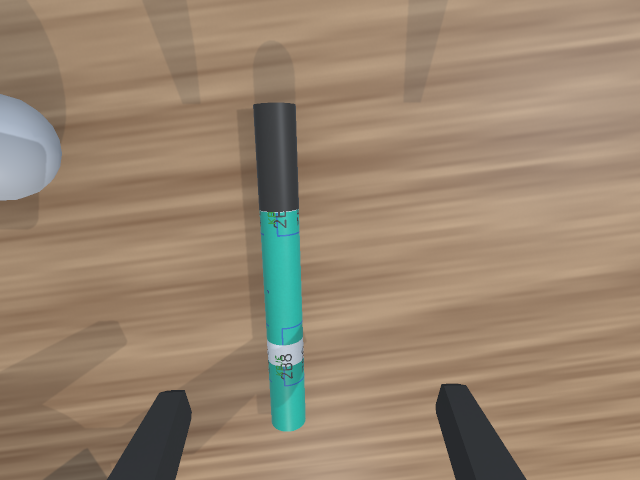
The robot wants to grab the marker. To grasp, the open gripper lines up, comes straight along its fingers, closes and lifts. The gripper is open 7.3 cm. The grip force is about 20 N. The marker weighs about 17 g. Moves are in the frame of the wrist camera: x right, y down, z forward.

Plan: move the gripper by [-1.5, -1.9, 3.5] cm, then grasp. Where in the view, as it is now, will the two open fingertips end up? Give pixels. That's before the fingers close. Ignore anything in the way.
[181, 313] and [371, 309]

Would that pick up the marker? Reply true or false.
false
